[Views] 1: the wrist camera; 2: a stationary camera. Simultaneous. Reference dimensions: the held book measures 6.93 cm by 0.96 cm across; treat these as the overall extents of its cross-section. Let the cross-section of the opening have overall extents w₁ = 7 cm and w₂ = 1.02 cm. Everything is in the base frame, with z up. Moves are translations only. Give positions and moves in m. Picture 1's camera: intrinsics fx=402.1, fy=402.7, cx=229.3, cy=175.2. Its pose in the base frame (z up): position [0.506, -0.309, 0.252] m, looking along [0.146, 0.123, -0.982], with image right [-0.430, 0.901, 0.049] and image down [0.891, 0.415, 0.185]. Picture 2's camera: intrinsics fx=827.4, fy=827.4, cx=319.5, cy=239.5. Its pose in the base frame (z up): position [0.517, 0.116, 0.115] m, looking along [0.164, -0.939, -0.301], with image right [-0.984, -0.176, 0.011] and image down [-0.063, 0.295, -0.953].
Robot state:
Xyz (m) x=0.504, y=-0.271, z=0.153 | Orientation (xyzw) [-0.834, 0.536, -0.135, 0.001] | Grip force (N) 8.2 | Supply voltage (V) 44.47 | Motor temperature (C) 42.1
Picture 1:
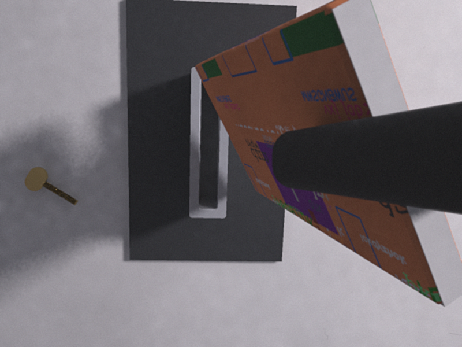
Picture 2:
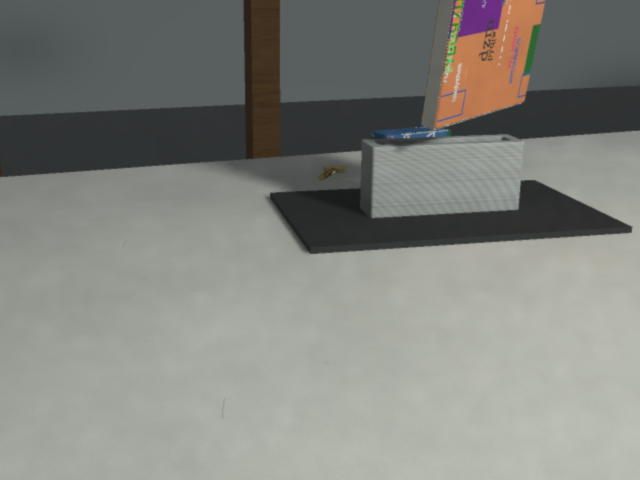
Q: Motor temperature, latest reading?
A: 42.1 C
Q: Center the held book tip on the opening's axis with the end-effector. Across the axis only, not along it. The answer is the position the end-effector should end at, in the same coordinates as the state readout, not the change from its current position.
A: x=0.519, y=-0.278, z=0.153
